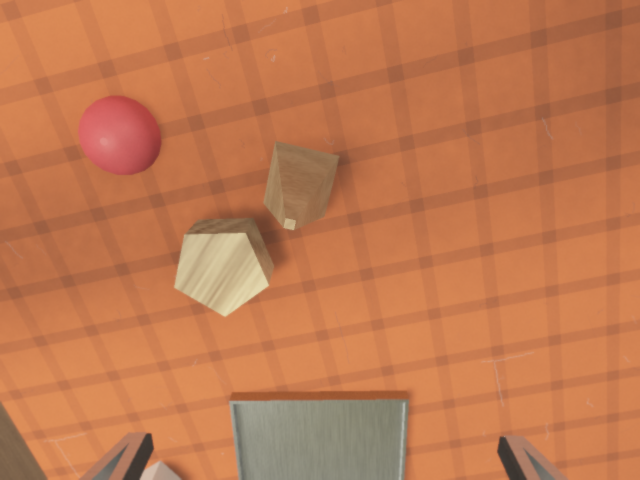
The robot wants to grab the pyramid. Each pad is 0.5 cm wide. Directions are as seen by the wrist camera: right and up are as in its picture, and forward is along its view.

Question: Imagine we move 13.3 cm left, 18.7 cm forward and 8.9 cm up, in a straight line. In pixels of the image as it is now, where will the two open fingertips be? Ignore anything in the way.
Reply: [62, 177] and [183, 177]

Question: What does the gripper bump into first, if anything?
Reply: Nothing

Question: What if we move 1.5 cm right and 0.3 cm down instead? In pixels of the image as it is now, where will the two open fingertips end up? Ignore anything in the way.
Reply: [215, 452] and [560, 456]

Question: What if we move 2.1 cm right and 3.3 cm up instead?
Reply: [240, 300] and [585, 302]

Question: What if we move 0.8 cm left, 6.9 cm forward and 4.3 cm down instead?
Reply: [199, 467] and [404, 469]

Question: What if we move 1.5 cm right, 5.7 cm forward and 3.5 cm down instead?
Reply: [253, 463] and [474, 465]

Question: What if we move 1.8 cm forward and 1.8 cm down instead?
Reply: [178, 475] and [471, 478]
